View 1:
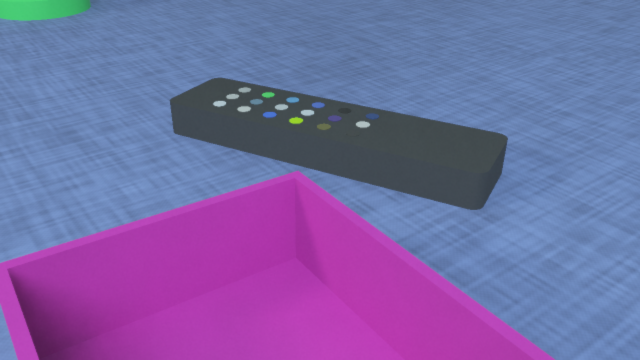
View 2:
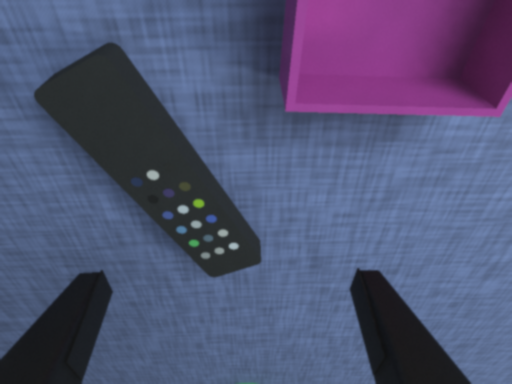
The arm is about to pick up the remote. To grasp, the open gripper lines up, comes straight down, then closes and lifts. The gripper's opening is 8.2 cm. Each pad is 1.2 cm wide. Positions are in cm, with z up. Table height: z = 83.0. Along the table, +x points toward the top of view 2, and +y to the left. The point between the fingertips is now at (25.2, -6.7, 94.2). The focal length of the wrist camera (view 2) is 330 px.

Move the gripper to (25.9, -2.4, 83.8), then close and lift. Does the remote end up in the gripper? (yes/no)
no

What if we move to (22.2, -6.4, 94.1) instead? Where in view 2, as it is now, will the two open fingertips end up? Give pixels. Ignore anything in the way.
(123, 324) and (331, 321)

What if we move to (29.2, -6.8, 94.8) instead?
(56, 205) and (395, 204)

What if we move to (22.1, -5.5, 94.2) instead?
(100, 327) and (307, 324)

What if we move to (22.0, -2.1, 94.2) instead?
(14, 331) and (223, 328)

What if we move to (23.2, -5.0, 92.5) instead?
(93, 274) and (293, 272)

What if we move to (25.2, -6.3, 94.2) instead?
(95, 281) and (340, 278)
